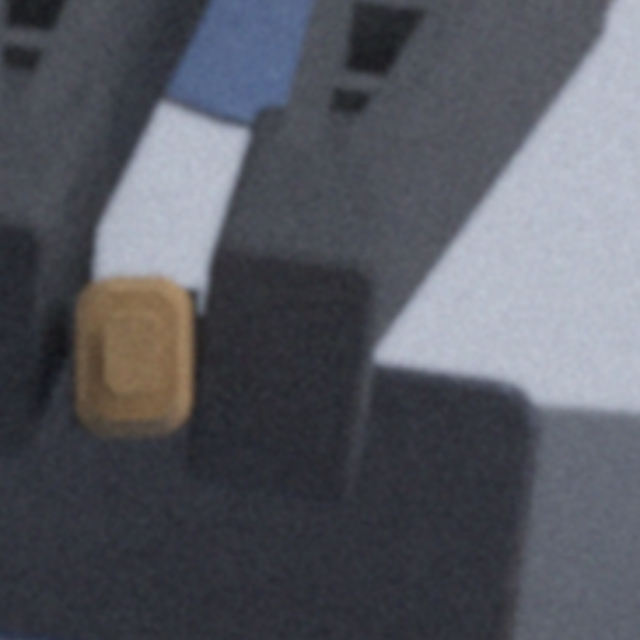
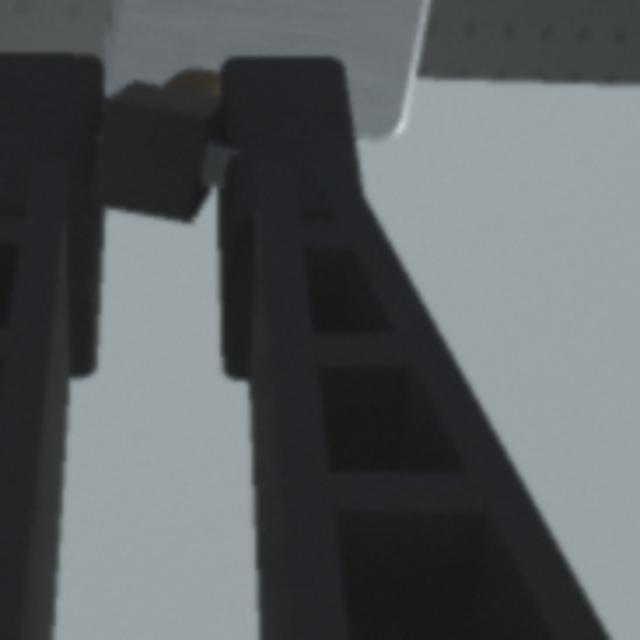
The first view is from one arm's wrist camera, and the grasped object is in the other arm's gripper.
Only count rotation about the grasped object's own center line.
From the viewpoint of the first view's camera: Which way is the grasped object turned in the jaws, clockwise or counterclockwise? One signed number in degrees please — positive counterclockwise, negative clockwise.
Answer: +9
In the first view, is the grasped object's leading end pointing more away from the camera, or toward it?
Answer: toward
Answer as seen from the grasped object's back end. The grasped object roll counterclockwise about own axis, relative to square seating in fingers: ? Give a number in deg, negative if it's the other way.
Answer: -9
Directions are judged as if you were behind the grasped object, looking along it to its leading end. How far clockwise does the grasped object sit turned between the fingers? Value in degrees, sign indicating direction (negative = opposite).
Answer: +9
